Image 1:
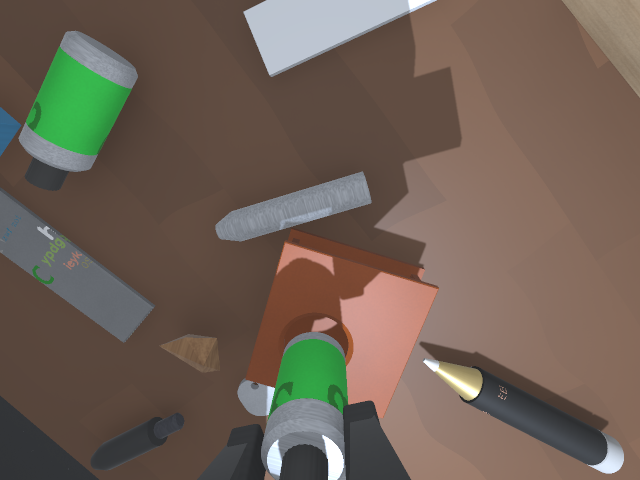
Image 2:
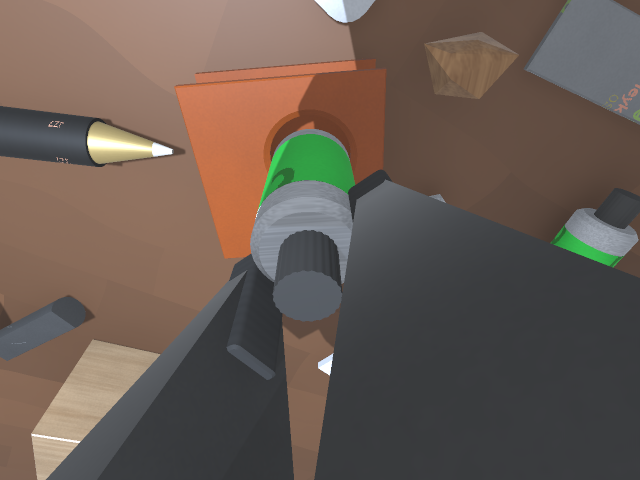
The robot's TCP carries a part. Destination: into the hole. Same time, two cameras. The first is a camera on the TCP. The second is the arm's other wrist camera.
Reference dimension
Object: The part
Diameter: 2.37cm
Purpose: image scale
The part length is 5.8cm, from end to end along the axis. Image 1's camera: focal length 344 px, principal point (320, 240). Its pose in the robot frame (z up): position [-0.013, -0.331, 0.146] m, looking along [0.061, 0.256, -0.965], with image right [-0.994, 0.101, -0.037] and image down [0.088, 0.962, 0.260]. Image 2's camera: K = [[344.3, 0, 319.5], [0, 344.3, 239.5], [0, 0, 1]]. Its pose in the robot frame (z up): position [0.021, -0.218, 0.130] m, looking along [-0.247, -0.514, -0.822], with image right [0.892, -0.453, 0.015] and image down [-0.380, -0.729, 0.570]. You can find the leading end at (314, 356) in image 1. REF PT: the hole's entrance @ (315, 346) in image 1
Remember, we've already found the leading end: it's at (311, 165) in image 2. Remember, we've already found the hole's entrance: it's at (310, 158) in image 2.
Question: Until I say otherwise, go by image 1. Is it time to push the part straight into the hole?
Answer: Yes. It's lined up and straight, so push it straight in.
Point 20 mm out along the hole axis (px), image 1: (313, 379)
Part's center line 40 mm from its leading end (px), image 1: (306, 444)
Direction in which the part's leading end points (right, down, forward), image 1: [0.03, -0.27, 0.96]
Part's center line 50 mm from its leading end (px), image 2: (308, 268)
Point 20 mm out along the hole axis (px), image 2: (309, 185)
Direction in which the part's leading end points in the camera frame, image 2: [-0.01, -0.57, 0.82]
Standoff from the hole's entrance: 7 mm
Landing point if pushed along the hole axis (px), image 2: (311, 157)
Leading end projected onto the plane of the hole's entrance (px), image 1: (315, 347)
